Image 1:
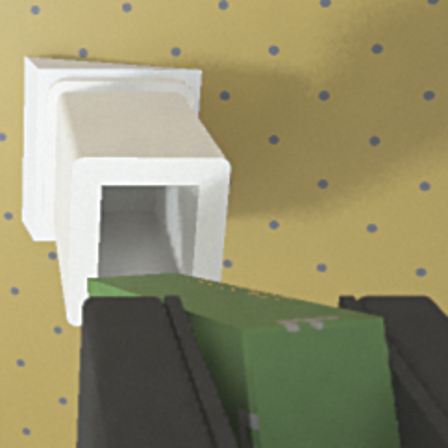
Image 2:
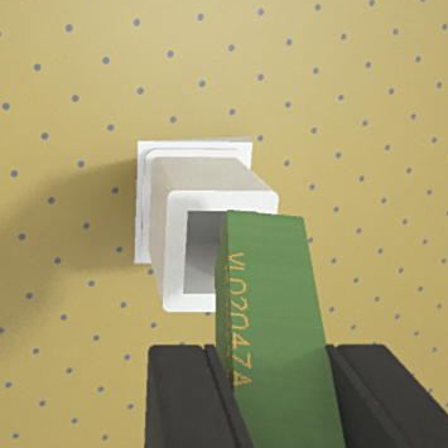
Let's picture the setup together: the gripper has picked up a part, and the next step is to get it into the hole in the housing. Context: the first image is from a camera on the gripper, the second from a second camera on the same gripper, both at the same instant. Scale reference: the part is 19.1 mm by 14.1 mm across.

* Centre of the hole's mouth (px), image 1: (146, 244)
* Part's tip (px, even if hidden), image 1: (135, 343)
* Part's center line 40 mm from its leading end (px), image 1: (277, 415)
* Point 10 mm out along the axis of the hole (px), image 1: (159, 280)
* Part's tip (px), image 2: (255, 242)
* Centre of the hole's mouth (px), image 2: (219, 253)
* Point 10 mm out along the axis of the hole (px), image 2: (230, 273)
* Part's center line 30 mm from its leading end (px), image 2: (268, 392)
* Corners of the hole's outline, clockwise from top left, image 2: (187, 210), (256, 210), (249, 293), (183, 293)
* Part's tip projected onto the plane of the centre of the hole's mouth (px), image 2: (237, 218)
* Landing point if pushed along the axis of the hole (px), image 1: (121, 290)

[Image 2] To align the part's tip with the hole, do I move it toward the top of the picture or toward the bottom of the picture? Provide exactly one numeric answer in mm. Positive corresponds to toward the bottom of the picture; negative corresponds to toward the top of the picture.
8

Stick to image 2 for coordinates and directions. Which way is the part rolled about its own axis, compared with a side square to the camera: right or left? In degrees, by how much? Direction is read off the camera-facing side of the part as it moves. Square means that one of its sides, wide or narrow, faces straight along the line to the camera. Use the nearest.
Right, 13°

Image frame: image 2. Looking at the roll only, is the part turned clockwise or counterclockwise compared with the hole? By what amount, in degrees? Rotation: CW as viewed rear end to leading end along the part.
0°

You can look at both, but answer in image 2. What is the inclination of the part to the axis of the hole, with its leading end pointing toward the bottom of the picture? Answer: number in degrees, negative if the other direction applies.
-28

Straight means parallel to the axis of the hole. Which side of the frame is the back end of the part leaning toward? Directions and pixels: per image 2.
Left

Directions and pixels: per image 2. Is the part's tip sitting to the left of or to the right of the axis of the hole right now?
Right

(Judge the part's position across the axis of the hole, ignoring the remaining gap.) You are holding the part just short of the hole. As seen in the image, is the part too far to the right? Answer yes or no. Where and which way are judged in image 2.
Yes

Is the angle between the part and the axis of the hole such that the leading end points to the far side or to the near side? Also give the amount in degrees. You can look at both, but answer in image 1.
Far side, 24°
